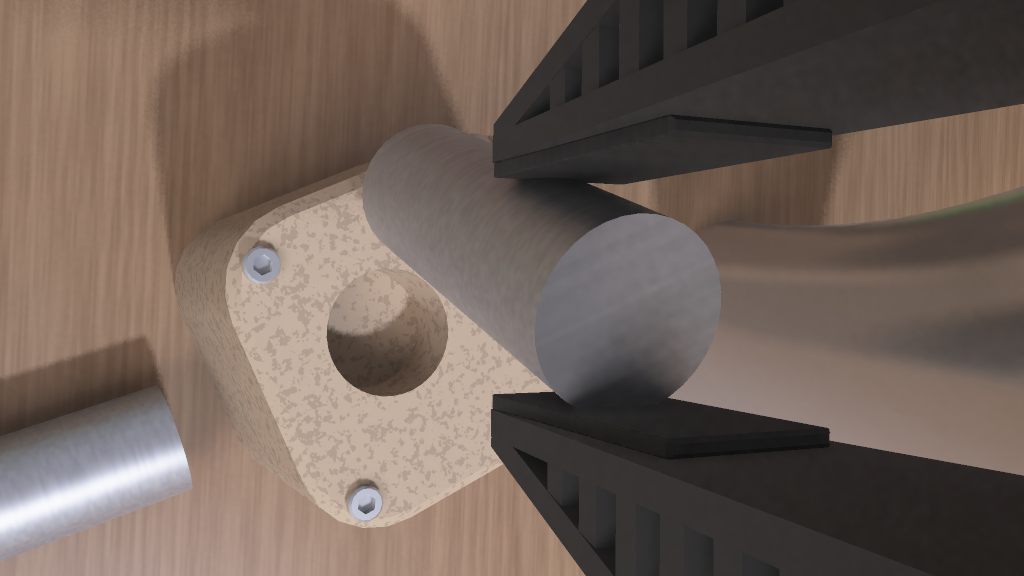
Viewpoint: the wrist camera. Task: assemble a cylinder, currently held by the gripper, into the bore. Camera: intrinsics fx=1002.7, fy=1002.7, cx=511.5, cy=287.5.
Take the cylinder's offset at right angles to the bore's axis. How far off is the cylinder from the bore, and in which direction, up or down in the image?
16.7 mm up

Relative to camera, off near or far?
Far

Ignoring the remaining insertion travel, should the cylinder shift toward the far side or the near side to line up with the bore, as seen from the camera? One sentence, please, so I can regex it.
It should shift toward the near side.

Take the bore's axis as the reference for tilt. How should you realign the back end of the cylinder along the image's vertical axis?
Tilt it up

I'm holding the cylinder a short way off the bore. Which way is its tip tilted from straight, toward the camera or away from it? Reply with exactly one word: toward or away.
away

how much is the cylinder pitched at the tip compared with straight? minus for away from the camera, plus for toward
-3°
